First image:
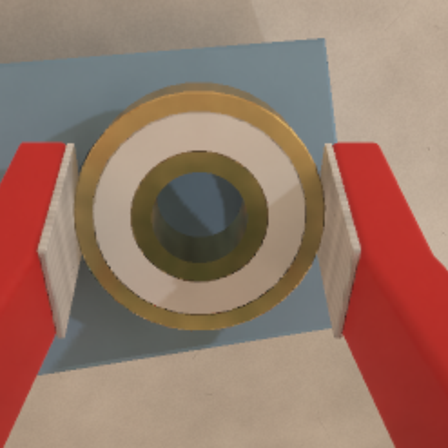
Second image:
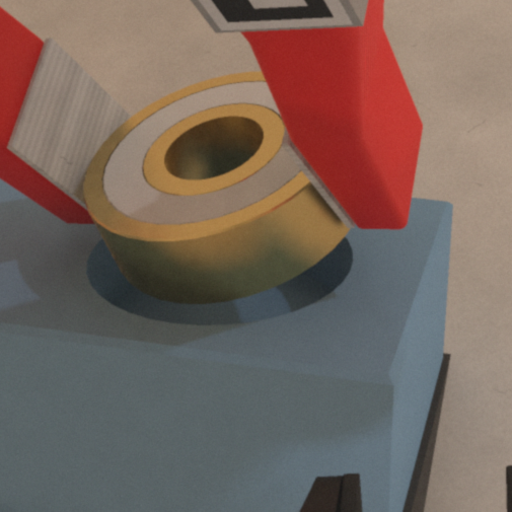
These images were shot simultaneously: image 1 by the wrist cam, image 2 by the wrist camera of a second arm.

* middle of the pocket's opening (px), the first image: (182, 210)
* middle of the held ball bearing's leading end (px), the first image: (199, 196)
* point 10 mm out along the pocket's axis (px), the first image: (189, 209)
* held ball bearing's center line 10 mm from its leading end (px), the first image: (199, 212)
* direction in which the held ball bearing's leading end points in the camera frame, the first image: [-0.01, -0.31, 0.95]
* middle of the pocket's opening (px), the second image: (222, 255)
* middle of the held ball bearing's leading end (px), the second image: (240, 209)
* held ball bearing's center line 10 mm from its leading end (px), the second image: (221, 165)
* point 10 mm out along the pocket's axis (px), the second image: (220, 203)
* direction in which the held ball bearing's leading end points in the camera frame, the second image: [0.19, 0.75, 0.63]
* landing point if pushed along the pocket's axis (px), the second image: (241, 251)
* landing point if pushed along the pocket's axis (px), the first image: (193, 198)

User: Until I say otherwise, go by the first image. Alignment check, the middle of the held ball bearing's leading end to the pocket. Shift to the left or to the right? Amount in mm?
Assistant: left, 2 mm

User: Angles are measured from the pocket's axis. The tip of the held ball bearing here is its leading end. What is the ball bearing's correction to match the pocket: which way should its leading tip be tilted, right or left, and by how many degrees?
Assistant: Left, 9 degrees

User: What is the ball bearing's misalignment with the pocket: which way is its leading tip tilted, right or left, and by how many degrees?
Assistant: Right, 9 degrees

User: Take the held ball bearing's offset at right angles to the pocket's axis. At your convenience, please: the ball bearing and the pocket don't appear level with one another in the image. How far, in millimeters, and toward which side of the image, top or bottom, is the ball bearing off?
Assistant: Toward the top, 3 mm

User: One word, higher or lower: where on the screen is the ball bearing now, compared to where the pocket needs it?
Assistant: higher

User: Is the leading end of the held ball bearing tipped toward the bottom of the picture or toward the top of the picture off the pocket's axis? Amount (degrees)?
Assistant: up, 18°

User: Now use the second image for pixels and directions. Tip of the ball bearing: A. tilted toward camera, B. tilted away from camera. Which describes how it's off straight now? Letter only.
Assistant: B

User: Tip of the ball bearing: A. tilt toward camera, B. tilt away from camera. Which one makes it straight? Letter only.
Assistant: A

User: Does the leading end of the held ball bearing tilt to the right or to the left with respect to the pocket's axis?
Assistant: right

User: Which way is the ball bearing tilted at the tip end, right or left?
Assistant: Right
